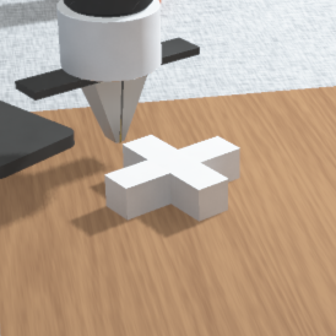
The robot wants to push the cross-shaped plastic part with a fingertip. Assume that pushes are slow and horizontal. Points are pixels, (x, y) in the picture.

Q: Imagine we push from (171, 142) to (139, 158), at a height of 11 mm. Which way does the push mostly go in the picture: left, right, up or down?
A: left

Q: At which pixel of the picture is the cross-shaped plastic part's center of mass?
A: (174, 176)

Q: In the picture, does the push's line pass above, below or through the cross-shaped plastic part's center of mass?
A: Above it

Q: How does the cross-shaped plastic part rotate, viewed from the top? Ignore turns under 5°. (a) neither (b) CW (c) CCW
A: c
